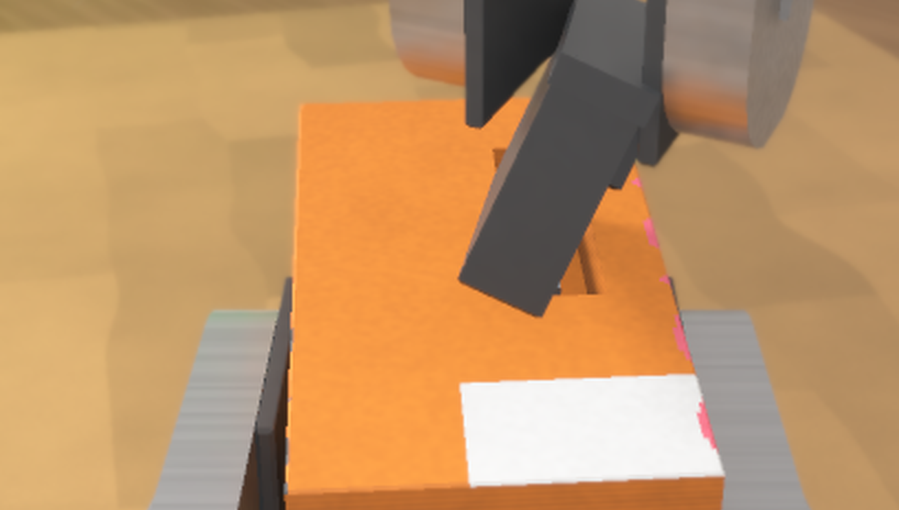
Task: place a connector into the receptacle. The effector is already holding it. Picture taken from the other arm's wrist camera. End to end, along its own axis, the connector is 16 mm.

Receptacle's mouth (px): (546,216)
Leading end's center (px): (513,246)
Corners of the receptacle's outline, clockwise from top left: (492,148), (574,146), (608,294), (514,297)
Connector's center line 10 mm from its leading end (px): (579,111)
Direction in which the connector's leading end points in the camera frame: [-0.40, 0.85, 0.33]
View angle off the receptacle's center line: 57 deg
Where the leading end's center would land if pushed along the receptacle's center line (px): (513,282)
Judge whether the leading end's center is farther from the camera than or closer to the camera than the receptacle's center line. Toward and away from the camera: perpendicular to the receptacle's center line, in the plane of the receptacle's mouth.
Closer
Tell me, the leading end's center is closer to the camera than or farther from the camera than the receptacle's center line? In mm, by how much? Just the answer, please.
7.9 mm closer
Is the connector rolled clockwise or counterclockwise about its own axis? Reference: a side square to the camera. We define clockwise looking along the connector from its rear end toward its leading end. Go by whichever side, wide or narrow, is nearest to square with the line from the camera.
Counterclockwise
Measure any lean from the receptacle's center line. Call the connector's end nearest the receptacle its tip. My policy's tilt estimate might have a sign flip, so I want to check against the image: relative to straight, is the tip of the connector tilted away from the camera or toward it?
The tip is tilted toward the camera.
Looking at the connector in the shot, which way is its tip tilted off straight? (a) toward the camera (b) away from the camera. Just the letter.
a
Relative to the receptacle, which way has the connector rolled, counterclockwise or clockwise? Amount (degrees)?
14 deg clockwise
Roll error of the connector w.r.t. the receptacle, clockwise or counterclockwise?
Clockwise
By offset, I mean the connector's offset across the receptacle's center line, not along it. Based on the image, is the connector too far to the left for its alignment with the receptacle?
Yes
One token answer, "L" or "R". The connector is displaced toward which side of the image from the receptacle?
L
